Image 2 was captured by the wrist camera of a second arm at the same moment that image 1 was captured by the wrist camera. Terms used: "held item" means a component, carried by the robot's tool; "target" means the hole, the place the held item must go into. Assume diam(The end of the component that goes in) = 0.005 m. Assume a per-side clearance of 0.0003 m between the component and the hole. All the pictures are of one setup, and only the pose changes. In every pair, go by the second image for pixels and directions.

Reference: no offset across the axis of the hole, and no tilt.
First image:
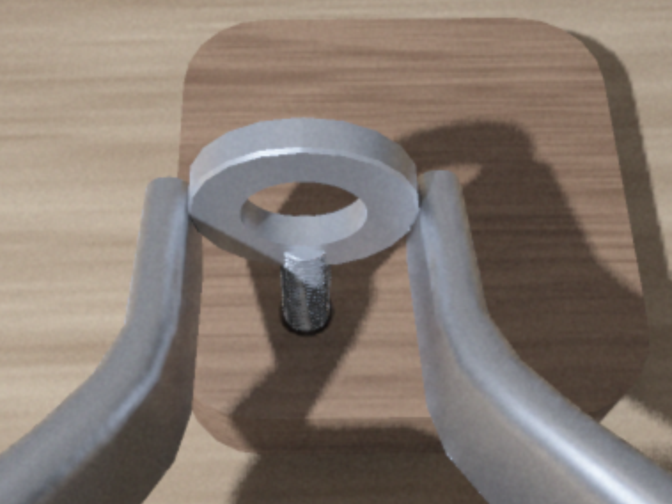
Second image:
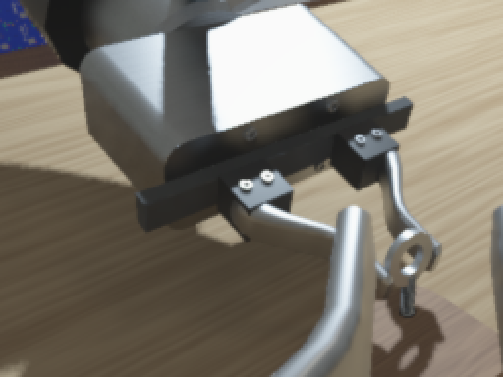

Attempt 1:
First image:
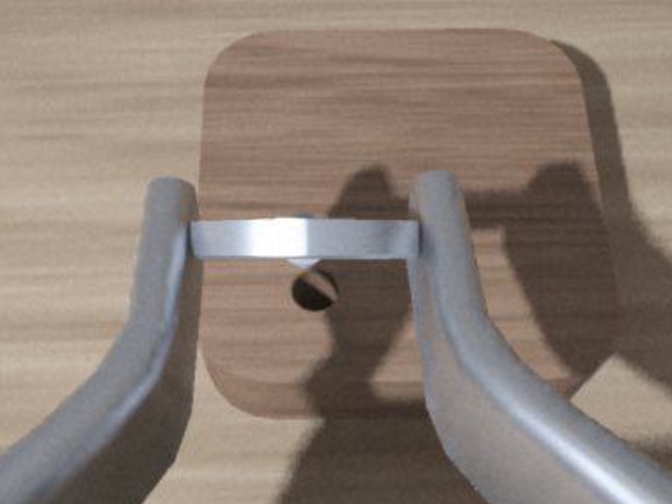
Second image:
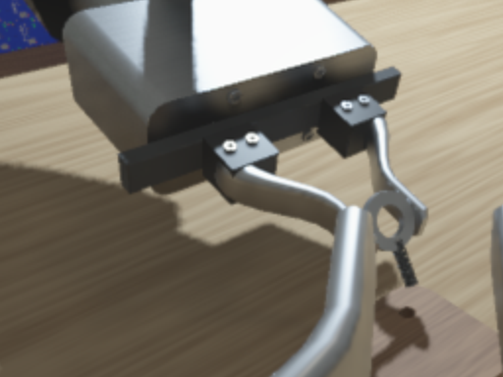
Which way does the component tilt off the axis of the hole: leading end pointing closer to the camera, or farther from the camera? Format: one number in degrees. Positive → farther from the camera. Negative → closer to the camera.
-20

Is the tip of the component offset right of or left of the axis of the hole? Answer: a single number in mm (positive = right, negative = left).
1.3

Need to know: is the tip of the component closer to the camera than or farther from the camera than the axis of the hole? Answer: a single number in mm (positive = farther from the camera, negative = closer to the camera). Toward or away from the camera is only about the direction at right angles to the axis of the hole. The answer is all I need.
0.8

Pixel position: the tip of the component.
(412, 285)

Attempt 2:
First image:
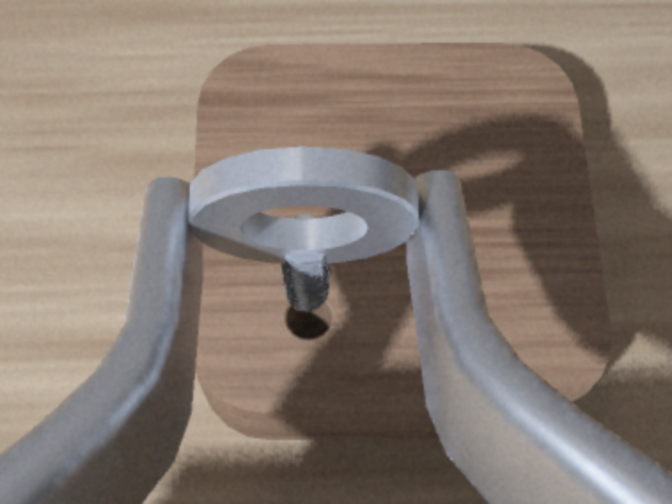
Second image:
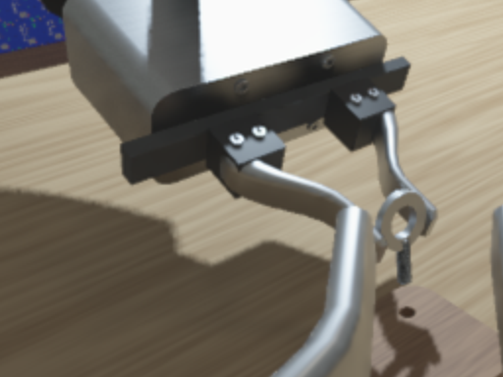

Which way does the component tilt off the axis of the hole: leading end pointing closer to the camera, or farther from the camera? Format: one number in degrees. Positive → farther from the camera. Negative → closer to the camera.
-4

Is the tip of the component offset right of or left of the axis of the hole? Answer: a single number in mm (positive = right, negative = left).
-1.0

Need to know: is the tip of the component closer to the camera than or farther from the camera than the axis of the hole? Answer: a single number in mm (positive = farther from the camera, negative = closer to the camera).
1.3

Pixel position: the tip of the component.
(404, 281)

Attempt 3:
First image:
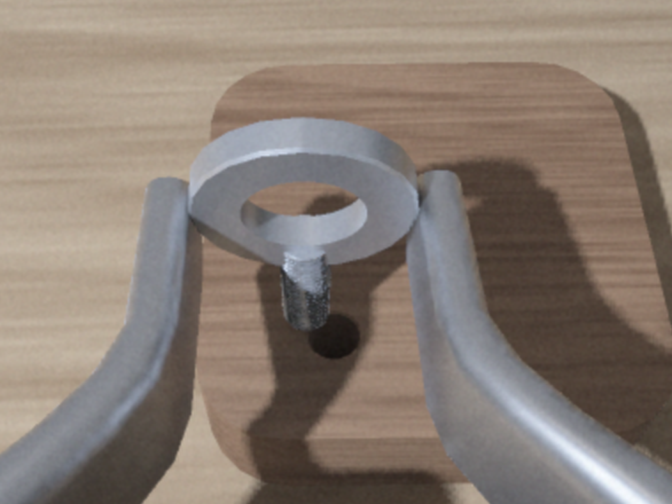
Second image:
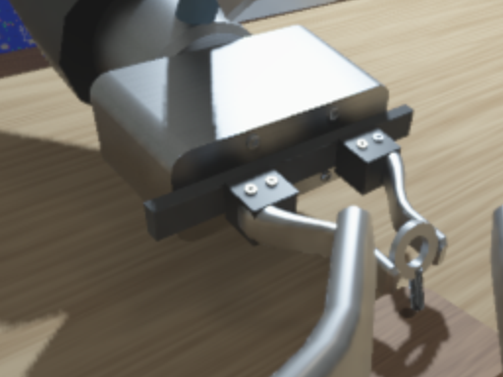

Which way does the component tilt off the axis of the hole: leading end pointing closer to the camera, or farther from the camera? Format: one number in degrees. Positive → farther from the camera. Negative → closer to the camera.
-4

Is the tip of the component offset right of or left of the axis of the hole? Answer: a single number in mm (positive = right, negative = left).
3.5

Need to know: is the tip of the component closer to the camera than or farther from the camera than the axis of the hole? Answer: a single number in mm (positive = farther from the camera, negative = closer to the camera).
0.7

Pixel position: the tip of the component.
(417, 307)
